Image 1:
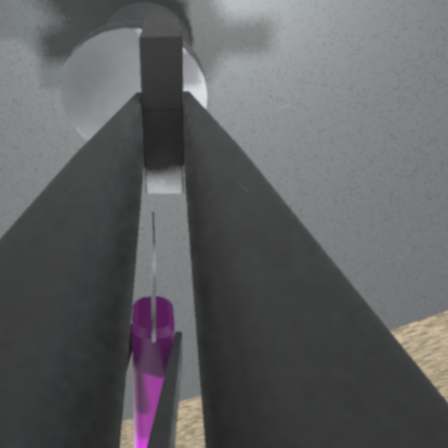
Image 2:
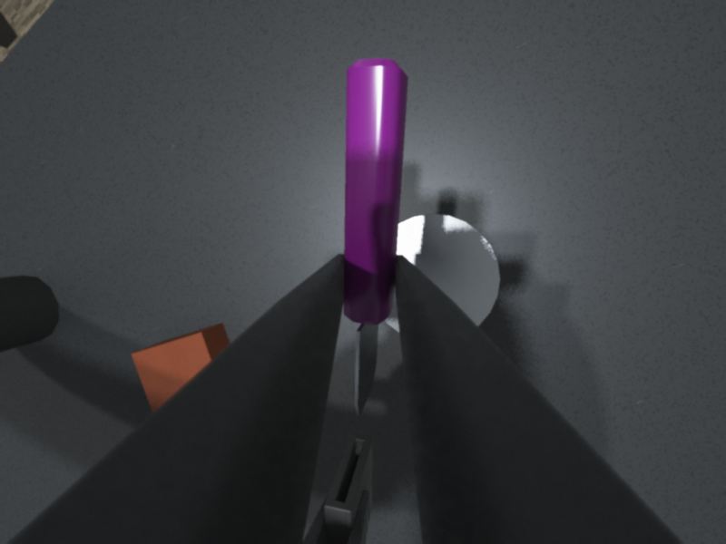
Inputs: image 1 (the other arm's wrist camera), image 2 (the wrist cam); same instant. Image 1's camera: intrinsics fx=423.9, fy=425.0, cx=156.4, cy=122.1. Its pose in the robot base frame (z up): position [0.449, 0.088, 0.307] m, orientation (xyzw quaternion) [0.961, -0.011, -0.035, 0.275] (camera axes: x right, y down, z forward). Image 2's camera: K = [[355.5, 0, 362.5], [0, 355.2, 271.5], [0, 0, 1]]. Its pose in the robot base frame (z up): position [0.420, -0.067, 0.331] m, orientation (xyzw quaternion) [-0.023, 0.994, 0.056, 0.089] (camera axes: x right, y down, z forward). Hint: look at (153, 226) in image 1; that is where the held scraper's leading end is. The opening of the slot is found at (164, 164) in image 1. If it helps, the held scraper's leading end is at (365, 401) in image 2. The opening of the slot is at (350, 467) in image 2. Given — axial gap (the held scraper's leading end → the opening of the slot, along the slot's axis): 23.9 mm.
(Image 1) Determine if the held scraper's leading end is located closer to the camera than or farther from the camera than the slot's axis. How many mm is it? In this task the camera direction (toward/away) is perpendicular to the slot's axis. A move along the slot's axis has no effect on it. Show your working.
Image 1: leading end at (153, 226), slot at (164, 164)
Image 2: leading end at (365, 401), slot at (350, 467)
Let g be the gap along the axis, d the offset away from image 1's camera, and s the offset to the right in image 1
s ≈ -3.7 mm
In image 1 it looks 18.6 mm out along the axis: 0.9 g - 0.44 d - 0.01 s = 18.6
In image 2 it looks 20.1 mm out along the axis: 0.68 g + 0.7 d + 0.22 s = 20.1
Solving: g = 23.9 mm, d = 6.7 mm
Answer: 6.7 mm farther
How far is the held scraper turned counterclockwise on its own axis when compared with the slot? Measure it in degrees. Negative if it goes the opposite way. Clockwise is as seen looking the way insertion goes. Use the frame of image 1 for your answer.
-3
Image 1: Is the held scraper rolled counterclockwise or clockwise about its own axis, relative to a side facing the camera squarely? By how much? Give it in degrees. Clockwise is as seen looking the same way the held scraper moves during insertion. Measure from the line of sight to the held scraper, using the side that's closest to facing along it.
1 deg clockwise
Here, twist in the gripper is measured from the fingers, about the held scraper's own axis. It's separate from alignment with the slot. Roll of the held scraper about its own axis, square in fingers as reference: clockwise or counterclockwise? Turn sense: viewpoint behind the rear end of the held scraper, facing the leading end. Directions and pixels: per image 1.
Clockwise
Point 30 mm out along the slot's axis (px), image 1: (166, 256)
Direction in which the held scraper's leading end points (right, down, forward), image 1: [0.01, -0.94, -0.35]
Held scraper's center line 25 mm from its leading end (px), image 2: (368, 337)
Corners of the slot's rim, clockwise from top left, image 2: (355, 439), (363, 440), (344, 501), (335, 499)
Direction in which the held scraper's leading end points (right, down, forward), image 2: [-0.03, 0.95, 0.32]
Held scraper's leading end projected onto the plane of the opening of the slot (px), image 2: (365, 455)
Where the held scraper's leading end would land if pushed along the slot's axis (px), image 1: (151, 155)
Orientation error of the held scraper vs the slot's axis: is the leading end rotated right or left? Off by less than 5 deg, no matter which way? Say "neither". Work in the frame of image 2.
neither
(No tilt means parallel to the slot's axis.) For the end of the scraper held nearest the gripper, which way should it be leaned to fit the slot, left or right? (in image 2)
left
